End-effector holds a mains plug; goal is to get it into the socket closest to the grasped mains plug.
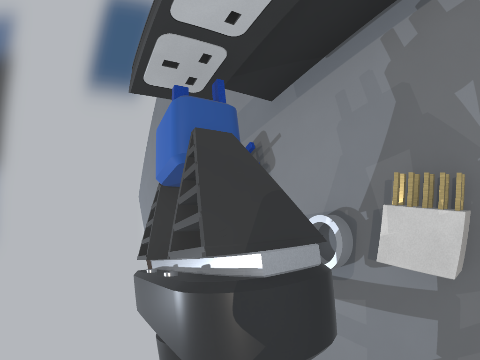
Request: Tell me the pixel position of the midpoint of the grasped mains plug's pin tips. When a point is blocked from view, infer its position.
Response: [193, 90]
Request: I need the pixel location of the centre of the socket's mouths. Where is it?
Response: [182, 67]
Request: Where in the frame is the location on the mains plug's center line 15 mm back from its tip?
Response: [193, 113]
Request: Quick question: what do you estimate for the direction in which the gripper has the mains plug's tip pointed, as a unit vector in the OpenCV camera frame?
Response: [-0.10, -0.95, 0.29]
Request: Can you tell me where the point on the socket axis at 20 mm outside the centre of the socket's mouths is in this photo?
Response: [182, 93]
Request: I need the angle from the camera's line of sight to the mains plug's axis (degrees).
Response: 53°
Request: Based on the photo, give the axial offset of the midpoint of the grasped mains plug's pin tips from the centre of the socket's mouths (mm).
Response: 17.9 mm
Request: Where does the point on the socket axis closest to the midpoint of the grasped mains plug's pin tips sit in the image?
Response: [182, 90]
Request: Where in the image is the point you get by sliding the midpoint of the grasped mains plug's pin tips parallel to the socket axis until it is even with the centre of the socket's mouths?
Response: [193, 66]
